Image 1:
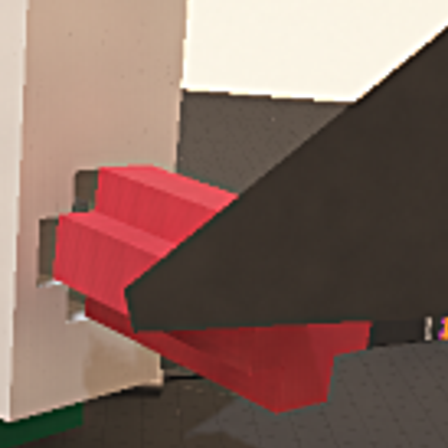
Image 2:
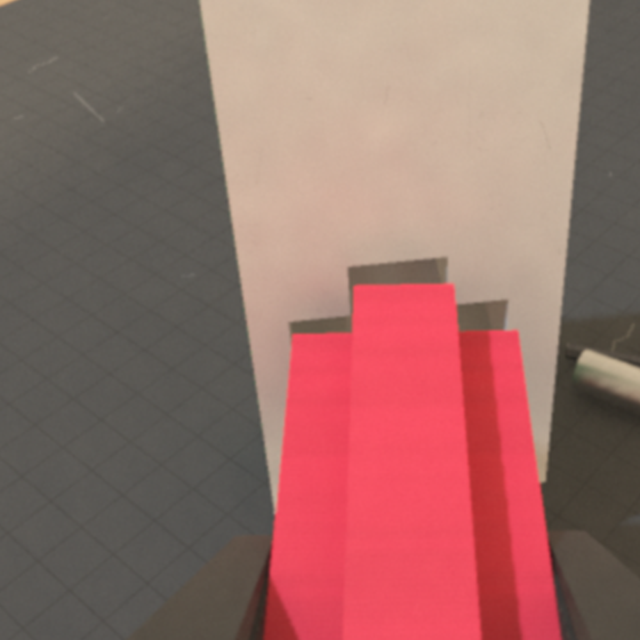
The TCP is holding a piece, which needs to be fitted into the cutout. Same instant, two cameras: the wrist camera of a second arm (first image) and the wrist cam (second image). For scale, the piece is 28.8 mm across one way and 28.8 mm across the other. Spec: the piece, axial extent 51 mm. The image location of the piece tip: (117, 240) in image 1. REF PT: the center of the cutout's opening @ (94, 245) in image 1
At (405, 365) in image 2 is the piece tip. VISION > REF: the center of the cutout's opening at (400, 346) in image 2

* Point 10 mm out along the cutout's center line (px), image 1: (132, 255)
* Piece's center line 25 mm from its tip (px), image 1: (205, 278)
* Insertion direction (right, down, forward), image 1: [-0.75, -0.24, 0.61]
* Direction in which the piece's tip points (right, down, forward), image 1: [-0.66, -0.32, 0.68]
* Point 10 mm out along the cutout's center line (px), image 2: (410, 398)
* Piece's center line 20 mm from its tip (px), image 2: (408, 492)
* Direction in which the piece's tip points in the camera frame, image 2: [0.00, -0.64, 0.77]
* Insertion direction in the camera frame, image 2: [-0.12, -0.59, 0.80]
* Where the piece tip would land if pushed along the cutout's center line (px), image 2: (400, 335)
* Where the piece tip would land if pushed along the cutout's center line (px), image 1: (95, 234)
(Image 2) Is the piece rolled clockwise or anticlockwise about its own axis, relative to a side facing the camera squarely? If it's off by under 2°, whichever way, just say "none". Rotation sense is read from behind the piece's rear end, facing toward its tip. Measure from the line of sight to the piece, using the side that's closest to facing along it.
none
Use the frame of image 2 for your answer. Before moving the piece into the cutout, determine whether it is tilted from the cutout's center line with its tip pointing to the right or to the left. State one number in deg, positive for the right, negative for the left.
7
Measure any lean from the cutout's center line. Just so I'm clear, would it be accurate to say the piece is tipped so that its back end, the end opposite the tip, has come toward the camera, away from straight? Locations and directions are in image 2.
No
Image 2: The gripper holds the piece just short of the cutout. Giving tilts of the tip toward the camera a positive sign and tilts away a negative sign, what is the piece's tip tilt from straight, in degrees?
+3°
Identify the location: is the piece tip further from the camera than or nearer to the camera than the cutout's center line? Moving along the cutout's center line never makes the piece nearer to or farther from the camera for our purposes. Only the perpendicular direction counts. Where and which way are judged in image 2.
Nearer
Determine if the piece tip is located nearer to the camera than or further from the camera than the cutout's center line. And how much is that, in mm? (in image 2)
Nearer, 2.1 mm
